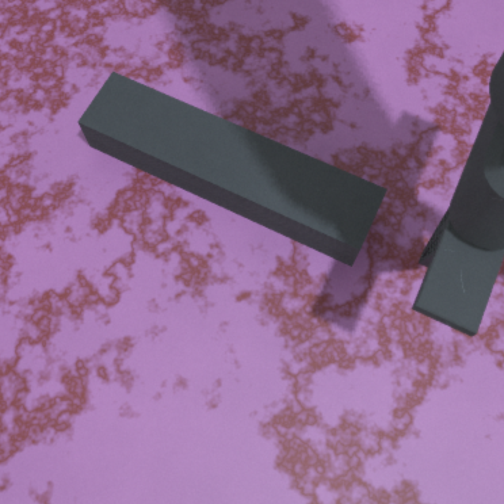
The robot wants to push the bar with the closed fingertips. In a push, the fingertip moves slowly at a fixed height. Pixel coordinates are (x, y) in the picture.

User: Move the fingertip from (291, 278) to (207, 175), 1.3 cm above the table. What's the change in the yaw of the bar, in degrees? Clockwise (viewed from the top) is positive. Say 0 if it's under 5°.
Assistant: 0
